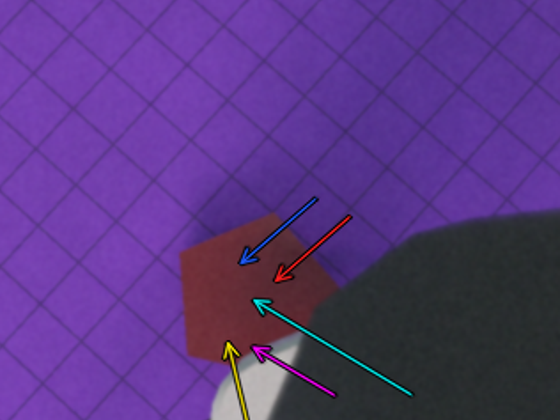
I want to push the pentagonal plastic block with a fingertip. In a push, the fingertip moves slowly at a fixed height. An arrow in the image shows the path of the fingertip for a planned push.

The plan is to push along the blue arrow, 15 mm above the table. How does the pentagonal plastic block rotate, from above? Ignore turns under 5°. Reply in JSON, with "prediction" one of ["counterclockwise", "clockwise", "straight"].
{"prediction": "counterclockwise"}
